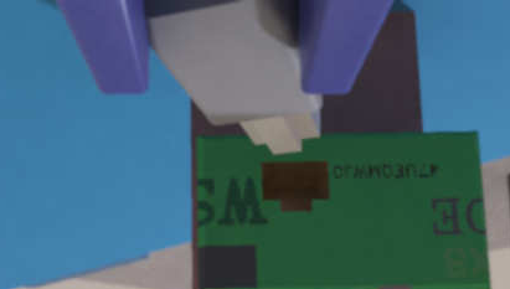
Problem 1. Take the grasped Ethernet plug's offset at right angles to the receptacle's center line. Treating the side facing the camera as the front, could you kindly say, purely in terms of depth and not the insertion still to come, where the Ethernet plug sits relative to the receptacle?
Behind it
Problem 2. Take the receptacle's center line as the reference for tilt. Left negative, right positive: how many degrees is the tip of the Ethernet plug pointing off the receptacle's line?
18°
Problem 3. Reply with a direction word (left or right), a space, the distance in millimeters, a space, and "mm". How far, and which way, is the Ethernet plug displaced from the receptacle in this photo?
left 4 mm
